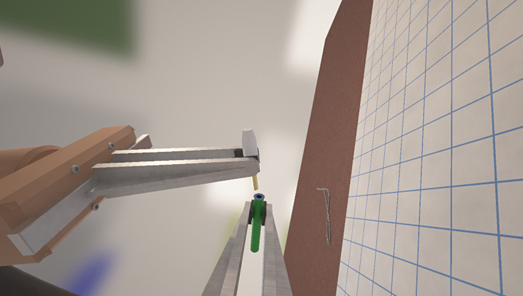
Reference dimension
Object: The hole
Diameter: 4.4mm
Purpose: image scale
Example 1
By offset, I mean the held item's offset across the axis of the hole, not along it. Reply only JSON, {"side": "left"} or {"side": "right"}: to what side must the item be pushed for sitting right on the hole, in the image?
{"side": "right"}
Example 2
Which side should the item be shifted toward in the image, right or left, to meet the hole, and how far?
Right, 2.9 mm
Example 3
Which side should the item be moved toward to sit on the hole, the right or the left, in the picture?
right
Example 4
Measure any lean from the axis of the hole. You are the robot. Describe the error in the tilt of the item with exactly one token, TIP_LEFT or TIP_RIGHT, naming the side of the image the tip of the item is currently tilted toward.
TIP_RIGHT
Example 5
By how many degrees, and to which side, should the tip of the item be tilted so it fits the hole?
10° to the left
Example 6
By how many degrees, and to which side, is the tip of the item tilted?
10° to the right
